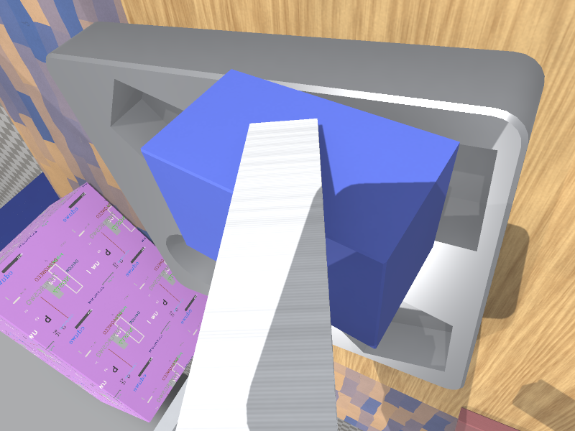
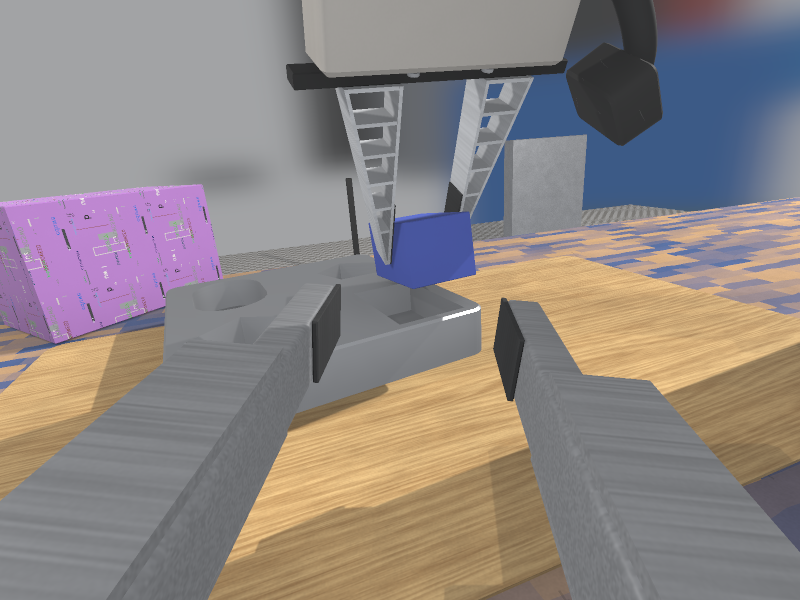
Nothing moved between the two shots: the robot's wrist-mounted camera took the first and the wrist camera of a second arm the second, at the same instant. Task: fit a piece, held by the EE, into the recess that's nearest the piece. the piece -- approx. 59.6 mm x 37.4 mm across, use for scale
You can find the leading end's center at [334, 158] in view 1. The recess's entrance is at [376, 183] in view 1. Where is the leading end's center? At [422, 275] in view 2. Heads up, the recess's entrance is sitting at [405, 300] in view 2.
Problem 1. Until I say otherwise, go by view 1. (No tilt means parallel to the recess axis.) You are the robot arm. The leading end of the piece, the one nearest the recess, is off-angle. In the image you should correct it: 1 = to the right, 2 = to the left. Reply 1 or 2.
2
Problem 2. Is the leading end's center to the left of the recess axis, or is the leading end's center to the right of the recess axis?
Left
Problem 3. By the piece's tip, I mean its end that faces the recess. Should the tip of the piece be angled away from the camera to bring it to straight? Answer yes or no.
yes
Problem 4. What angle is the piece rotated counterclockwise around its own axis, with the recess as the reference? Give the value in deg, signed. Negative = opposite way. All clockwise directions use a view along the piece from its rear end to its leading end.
-5.8
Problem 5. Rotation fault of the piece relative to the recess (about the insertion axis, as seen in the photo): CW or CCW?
CW
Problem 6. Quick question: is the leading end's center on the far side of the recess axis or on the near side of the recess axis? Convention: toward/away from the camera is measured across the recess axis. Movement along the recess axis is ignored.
Near side
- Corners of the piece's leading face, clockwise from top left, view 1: [233, 70], [458, 141], [432, 243], [256, 169]
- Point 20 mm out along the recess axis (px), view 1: [350, 232]
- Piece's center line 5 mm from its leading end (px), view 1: [325, 170]
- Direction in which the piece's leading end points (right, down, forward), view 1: [0.55, -0.69, 0.47]
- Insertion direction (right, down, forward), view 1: [0.46, -0.70, 0.55]
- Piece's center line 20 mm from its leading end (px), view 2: [417, 241]
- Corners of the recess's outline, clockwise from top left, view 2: [354, 293], [409, 281], [464, 307], [399, 324]
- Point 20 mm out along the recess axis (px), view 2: [402, 265]
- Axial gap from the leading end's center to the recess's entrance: 9.9 mm
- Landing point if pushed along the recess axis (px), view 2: [423, 291]
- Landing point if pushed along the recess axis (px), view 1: [349, 135]
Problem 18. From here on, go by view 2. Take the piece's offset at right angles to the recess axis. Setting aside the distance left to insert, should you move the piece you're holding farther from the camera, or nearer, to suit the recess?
Nearer
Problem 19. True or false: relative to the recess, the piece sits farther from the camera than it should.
True
